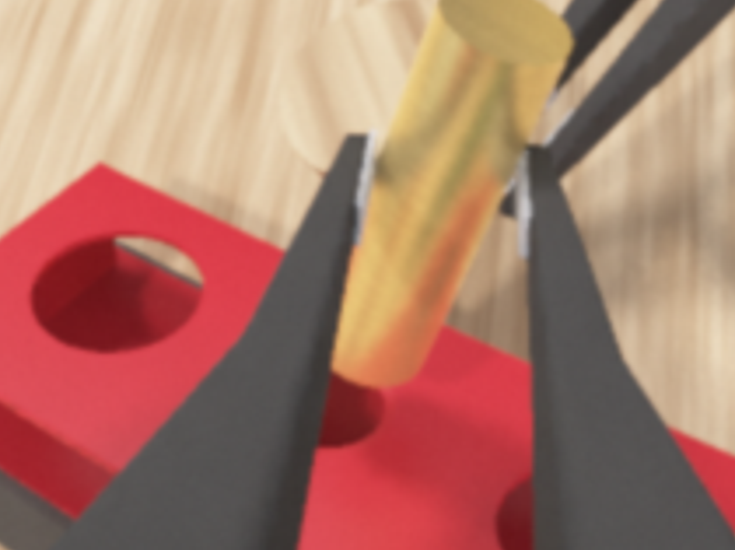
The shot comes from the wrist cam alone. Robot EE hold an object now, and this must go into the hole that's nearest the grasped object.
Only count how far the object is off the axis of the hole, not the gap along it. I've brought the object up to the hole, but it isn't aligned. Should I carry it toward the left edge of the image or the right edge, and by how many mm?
The left edge, 6.2 mm
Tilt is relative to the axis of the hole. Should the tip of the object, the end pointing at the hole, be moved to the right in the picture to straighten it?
Yes
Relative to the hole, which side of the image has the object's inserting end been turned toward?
Left
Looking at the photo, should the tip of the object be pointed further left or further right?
It should be pointed further right.
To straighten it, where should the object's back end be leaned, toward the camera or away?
It should be leaned away from the camera.
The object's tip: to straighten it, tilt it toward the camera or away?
Toward, by 2°.
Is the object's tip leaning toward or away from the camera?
It's leaning away from the camera.
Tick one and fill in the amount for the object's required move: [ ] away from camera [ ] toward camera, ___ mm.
Away from camera, 1.5 mm
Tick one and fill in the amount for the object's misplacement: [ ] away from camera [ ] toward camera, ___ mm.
Toward camera, 1.5 mm
